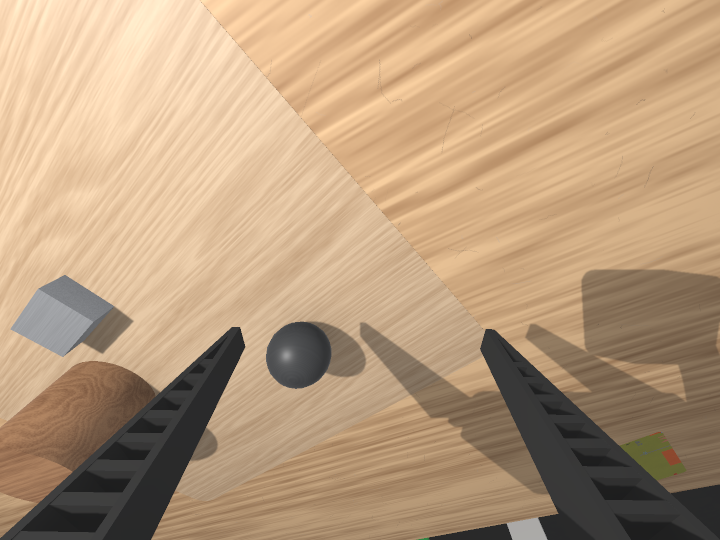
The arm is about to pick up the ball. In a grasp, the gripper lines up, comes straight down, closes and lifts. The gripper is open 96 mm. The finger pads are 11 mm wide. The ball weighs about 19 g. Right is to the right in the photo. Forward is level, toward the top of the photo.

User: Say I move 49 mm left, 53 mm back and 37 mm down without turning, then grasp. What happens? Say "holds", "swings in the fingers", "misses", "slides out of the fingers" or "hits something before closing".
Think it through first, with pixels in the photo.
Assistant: Open fingertips: (205, 360) and (360, 361)
Their height above the table: 24 mm
Way in: clear.
The fingers overlap it by 16 mm from their tips.
Width at the pads: 38 mm
Once gripped, the pads press on it about 10° from head-on.
Weight: about 19 g
Center of mass: (299, 353), 2 mm horizontally from the middle of where it's gripped
The pads can hold that.
Answer: holds

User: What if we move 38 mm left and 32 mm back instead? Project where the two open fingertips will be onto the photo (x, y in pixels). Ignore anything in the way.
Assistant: (175, 389) and (384, 392)

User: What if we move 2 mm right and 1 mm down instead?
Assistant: (249, 335) and (487, 337)

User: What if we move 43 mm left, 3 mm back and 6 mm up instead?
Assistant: (130, 352) and (376, 355)

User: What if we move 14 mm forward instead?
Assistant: (235, 309) and (490, 311)

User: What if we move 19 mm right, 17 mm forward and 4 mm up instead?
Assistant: (282, 308) and (552, 311)

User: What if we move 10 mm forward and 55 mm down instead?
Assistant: (277, 254) and (448, 255)

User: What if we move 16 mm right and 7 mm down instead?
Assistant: (287, 325) and (514, 327)

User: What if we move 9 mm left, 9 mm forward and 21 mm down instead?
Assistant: (237, 289) and (450, 290)
